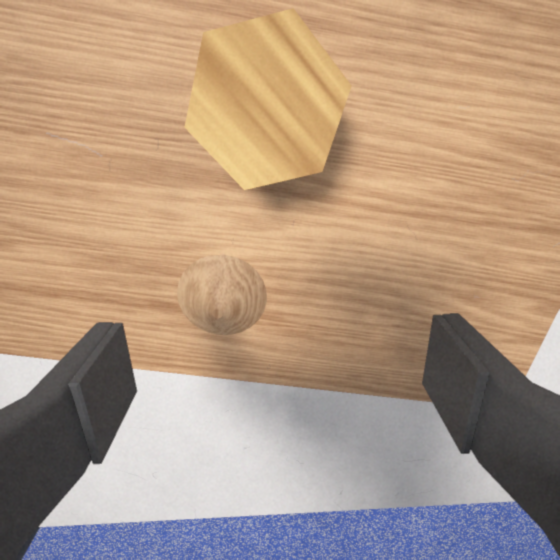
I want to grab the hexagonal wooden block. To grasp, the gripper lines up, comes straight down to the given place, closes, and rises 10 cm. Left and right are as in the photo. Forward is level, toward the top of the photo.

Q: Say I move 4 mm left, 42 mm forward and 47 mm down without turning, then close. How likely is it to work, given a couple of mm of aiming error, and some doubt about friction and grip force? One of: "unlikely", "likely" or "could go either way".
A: could go either way

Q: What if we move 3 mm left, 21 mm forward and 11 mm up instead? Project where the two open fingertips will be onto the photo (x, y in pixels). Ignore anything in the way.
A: (90, 309) and (445, 300)

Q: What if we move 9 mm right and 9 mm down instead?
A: (171, 340) and (445, 333)

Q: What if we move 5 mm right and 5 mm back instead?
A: (151, 370) and (441, 362)

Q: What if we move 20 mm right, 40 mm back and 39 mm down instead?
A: (226, 382) and (425, 376)
